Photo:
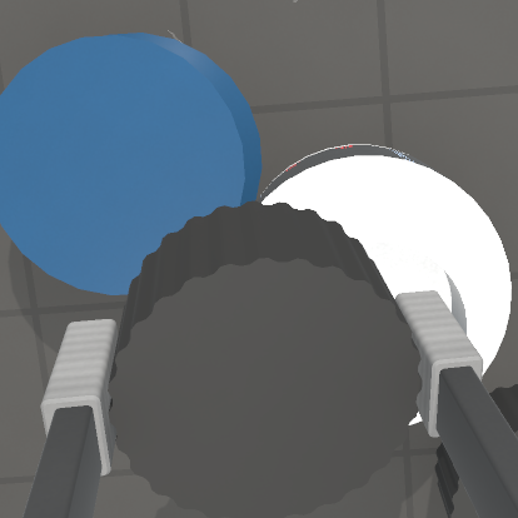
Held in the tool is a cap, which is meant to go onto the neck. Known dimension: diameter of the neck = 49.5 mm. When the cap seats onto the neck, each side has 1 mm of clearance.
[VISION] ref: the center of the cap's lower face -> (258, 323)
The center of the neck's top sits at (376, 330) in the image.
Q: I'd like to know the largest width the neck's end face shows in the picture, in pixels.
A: 212 px
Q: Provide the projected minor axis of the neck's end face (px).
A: 200 px
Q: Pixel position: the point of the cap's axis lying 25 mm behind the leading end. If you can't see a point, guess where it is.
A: (269, 396)
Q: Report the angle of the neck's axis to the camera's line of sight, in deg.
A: 21°
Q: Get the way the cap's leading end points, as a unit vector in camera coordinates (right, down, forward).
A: [-0.14, -0.36, 0.92]
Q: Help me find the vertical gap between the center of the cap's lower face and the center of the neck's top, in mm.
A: 9 mm
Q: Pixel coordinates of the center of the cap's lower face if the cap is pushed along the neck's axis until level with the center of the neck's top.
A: (261, 310)
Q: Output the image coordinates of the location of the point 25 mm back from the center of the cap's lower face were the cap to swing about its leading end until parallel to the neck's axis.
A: (247, 372)
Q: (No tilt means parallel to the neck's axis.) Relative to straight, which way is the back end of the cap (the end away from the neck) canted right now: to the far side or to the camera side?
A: Far side
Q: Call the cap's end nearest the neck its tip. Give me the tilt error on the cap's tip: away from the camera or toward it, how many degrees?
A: Toward the camera, 12°
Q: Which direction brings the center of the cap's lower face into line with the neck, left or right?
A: right
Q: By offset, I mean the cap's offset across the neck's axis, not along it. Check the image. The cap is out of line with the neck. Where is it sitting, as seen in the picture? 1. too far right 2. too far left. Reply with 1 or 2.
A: 2
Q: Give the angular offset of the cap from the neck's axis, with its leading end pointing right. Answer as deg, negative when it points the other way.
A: -8
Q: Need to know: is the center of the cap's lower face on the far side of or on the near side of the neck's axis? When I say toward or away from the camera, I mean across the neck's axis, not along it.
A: near side
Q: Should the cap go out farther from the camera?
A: Yes
